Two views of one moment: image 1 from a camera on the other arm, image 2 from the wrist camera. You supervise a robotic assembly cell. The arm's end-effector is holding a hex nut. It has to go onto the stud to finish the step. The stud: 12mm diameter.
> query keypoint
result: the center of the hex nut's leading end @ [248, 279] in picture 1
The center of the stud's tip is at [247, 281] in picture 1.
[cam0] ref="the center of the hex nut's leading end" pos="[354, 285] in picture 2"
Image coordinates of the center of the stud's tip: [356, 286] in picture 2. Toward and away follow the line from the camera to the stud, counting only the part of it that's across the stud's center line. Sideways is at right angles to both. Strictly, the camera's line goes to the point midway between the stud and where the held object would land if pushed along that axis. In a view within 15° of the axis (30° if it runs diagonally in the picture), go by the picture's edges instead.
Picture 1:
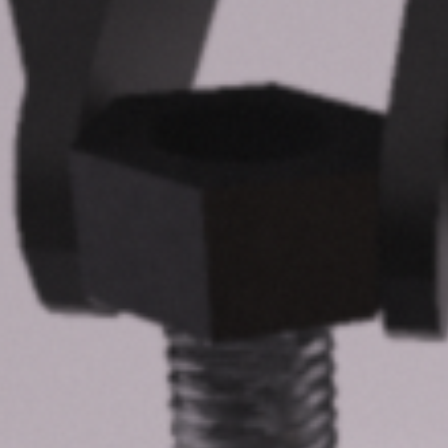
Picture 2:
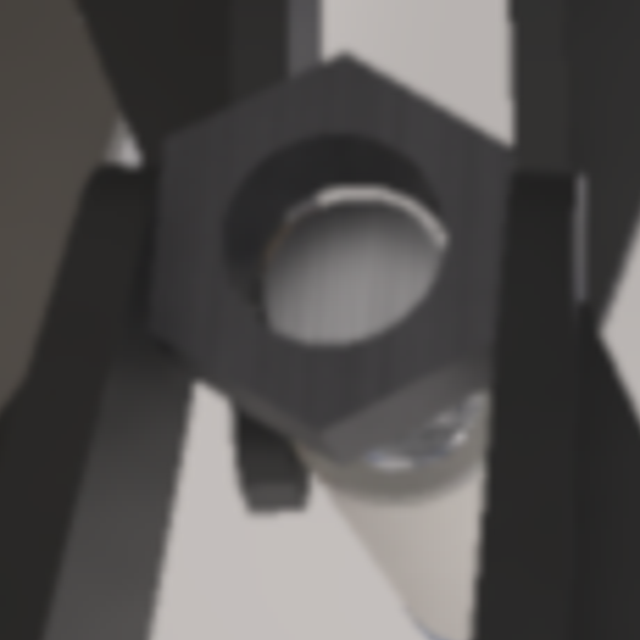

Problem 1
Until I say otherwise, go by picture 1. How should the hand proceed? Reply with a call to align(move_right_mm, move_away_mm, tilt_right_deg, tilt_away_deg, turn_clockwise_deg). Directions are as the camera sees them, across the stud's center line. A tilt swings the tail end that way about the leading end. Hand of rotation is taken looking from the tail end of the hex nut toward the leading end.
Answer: align(-0.1, 0.0, 0, 0, 0)
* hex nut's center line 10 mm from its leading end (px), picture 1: [240, 134]
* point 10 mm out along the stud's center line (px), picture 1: [239, 136]
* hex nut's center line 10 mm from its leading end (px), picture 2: [333, 237]
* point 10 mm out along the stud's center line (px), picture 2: [335, 238]
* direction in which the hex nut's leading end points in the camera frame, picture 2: [-0.08, 0.32, 0.94]
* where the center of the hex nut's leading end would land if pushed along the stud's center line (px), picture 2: [354, 286]
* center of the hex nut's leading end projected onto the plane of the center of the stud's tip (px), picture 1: [248, 281]
